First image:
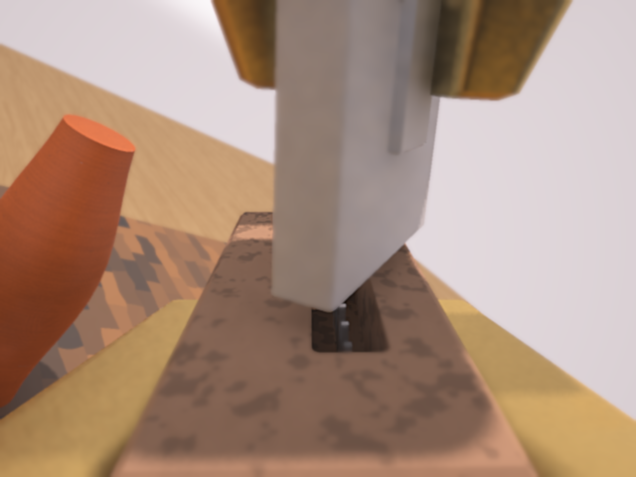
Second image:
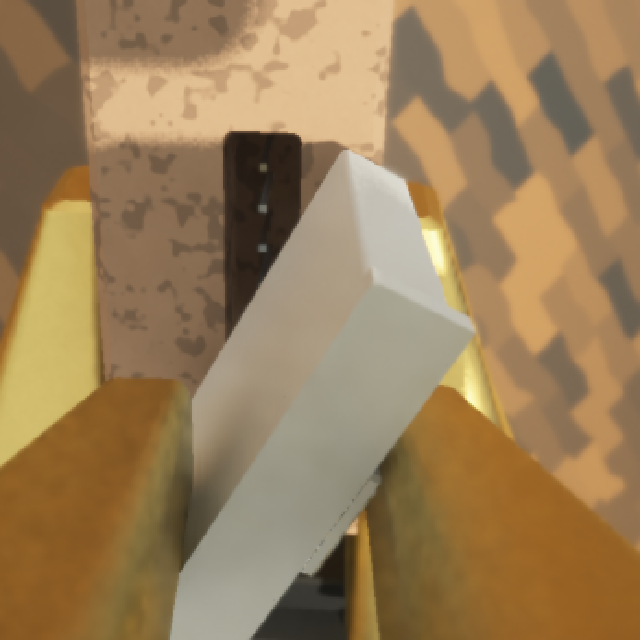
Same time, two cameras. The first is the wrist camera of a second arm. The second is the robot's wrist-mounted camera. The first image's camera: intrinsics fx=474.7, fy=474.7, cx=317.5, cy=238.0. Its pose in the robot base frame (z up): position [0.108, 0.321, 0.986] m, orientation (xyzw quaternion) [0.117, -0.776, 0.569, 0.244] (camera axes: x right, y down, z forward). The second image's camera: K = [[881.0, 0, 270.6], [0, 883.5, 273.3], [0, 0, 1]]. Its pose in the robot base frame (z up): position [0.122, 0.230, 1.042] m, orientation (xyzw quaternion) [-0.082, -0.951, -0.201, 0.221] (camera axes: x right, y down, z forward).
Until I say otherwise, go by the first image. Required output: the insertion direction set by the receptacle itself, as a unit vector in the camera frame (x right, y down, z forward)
[0.00, 0.95, 0.33]

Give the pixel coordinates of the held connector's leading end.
(363, 253)

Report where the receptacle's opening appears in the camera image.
(340, 278)

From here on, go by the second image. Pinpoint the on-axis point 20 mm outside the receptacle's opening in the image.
(240, 404)

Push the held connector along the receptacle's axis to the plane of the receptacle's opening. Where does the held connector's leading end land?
(289, 290)

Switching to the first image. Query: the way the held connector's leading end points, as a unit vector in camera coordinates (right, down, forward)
[-0.05, 0.94, 0.33]

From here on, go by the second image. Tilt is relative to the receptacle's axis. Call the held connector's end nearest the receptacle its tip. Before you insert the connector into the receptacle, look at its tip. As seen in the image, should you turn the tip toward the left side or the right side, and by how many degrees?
The right side, 3 degrees

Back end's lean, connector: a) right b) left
a

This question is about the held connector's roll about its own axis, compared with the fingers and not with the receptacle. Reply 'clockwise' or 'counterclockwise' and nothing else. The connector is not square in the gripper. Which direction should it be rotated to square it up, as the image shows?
counterclockwise

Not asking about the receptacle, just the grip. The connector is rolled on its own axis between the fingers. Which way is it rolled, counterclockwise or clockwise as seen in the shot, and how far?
Clockwise, 28°

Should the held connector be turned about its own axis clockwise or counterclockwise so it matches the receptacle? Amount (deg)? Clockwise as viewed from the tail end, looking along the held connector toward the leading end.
28° counterclockwise

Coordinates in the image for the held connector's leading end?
(287, 304)

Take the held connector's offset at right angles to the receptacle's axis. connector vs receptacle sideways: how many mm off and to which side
3 mm, right

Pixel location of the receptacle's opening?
(261, 293)

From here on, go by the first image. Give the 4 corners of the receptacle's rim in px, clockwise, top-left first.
(310, 236), (357, 235), (391, 352), (311, 353)

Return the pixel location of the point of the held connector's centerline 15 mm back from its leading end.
(374, 128)

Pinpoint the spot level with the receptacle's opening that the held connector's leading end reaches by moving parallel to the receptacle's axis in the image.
(363, 277)

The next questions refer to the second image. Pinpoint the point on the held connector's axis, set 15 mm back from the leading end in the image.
(287, 389)

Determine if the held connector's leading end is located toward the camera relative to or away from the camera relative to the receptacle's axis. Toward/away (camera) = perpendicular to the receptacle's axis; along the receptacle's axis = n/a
Toward

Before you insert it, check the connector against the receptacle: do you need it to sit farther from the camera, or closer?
Farther
